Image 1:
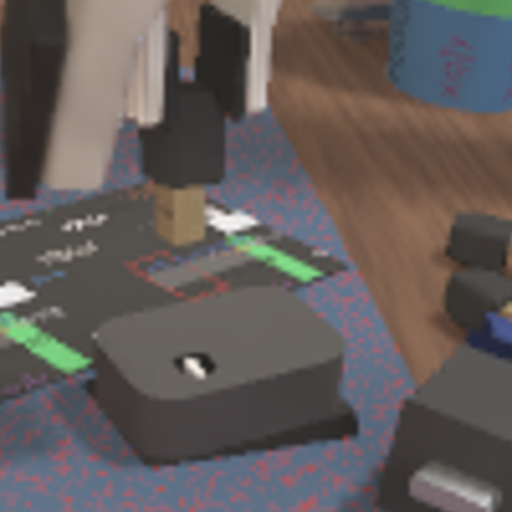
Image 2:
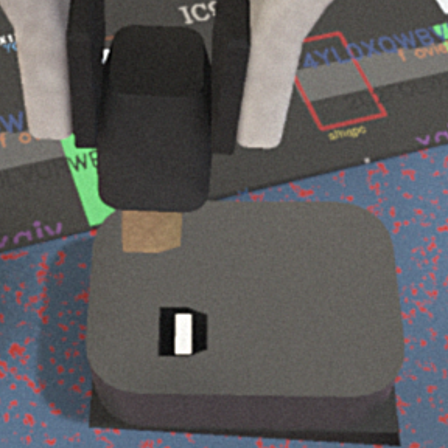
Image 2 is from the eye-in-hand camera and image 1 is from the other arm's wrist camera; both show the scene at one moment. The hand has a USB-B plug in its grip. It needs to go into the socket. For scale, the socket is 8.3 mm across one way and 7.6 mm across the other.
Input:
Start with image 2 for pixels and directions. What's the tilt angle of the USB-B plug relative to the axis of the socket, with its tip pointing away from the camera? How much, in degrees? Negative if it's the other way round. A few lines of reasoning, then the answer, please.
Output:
If it were straight, the USB-B plug would be seen about 30° from end-on
It's seen about 39° from end-on
Its tail end leans 39 - 30 = 9° away from the camera, so its tip points toward the camera
Answer: -9

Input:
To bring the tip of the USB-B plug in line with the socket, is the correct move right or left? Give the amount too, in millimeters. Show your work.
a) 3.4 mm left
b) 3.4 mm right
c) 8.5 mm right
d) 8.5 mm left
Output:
Tip at (152, 229), socket at (183, 331)
Gap along the axis ≈ 29.1 mm
Pushed straight in, it lands at (160, 324)
Its miss has a component of 22.1 px left
Scale that way ≈ 6.49 px/mm
Offset = 22.1 / 6.49 = 3.4 mm
Answer: b

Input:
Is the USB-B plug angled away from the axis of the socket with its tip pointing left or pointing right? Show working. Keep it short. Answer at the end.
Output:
Tip at (152, 229)
20 mm back along its center line: (155, 120)
If it were straight, that would be at (144, 139)
The difference has a component of 12.0 px right
At about 8.81 px/mm, that's 12.0 / 8.81 = 1.4 mm
Its tail end leans asin(1.4 / 20) = 4° that way, so its tip points left
Answer: left

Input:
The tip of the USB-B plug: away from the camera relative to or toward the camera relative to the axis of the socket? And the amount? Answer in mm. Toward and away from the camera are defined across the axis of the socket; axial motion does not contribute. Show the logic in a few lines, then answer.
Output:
Image 2: tip at (152, 229), socket at (183, 331)
Image 1: tip at (181, 237), socket at (195, 364)
Let g be the gap along the axis, d the offset away from image 2's camera, and s the offset to the right in image 2
s ≈ -3.4 mm
In image 2 it looks 13.3 mm out along the axis: 0.41 g + 0.91 d + 0.02 s = 13.3
In image 1 it looks 24.3 mm out along the axis: 0.84 g + 0.45 d + 0.29 s = 24.3
Solving: g = 29.3 mm, d = 1.5 mm
Answer: away, 1.5 mm
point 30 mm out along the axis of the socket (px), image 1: (201, 232)
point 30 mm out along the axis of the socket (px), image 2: (179, 234)
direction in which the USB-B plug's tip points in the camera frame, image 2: [-0.02, 0.67, 0.74]
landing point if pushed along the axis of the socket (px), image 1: (177, 365)

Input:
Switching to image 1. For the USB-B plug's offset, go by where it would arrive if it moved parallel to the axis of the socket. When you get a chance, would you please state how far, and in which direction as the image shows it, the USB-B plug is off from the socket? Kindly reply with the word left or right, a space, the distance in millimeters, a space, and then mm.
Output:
left 3.7 mm

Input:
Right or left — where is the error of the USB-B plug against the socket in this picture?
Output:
Left
